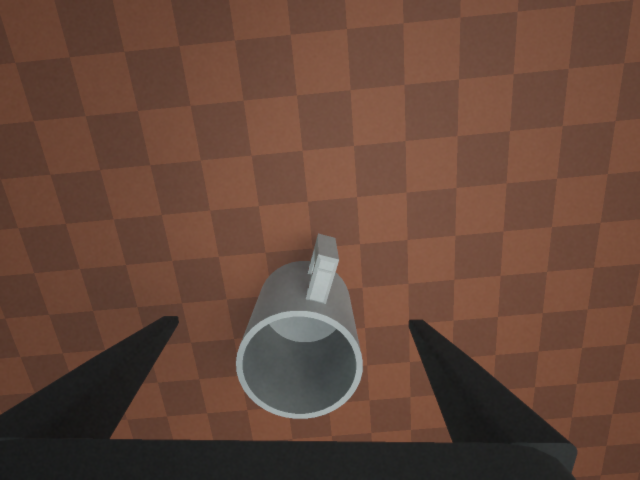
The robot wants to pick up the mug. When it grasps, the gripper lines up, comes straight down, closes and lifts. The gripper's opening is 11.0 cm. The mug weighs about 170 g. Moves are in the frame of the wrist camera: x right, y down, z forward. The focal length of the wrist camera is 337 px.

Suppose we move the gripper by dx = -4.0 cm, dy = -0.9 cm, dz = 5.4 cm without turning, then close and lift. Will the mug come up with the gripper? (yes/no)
no
